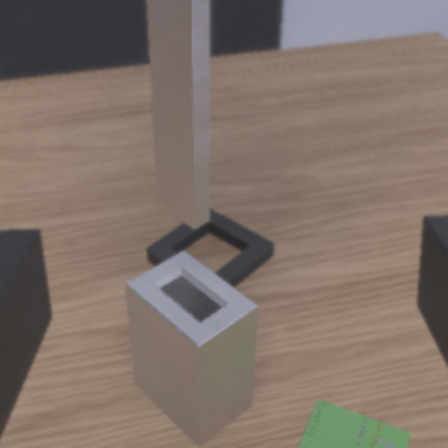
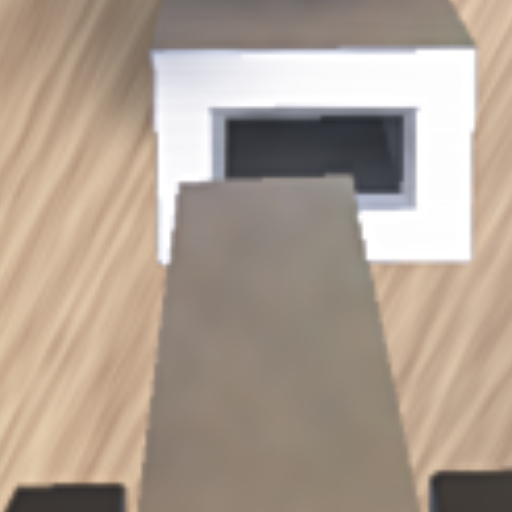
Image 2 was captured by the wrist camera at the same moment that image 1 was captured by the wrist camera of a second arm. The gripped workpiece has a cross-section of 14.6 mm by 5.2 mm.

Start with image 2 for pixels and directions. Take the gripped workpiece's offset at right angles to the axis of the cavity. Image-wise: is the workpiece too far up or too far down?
Too far up

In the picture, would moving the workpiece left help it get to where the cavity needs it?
No

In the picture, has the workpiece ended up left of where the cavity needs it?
Yes
